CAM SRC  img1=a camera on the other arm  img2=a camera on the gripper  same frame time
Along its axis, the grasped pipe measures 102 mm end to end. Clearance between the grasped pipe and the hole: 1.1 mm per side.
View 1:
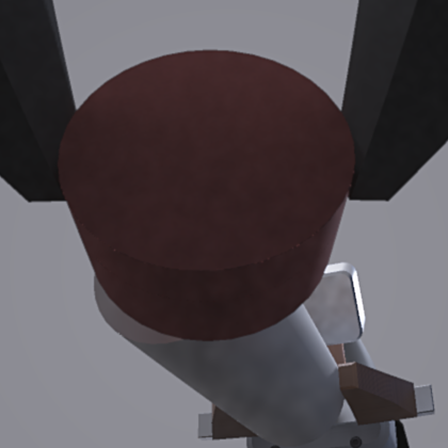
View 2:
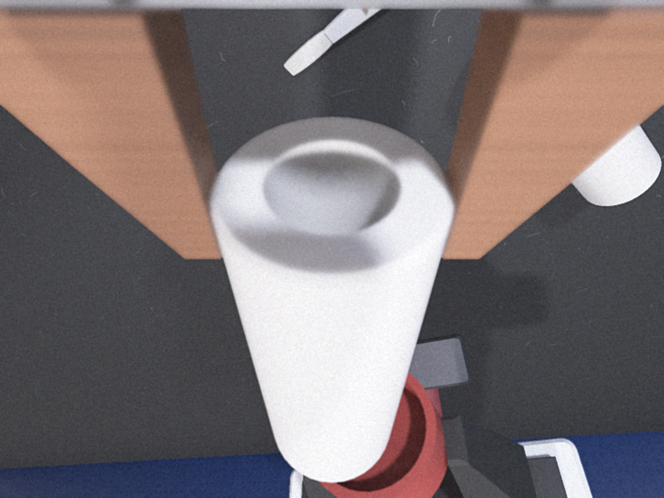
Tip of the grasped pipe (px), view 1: (171, 258)
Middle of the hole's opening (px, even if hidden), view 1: (209, 227)
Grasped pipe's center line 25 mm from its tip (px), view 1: (215, 308)
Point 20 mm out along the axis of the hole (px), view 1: (212, 278)
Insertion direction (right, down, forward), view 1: [0.00, -0.50, -0.86]
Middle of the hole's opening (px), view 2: (366, 426)
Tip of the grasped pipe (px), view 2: (332, 418)
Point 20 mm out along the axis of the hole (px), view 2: (347, 405)
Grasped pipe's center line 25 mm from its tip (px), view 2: (332, 386)
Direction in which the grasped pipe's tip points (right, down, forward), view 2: [0.00, 0.64, 0.77]
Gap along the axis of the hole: 11.7 mm
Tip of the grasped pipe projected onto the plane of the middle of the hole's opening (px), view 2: (343, 429)
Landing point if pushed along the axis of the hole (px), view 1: (166, 226)
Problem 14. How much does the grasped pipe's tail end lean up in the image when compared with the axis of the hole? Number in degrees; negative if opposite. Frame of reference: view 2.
0
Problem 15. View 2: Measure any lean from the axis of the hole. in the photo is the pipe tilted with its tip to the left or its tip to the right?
left
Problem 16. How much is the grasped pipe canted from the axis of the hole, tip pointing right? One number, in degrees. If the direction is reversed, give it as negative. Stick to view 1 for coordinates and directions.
-20
